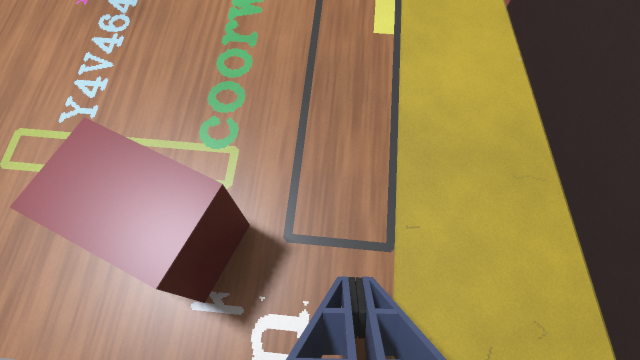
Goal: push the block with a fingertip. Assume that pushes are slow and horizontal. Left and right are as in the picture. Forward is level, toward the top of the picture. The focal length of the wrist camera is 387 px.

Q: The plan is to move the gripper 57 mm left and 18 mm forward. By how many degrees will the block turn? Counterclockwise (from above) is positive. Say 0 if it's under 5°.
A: 0
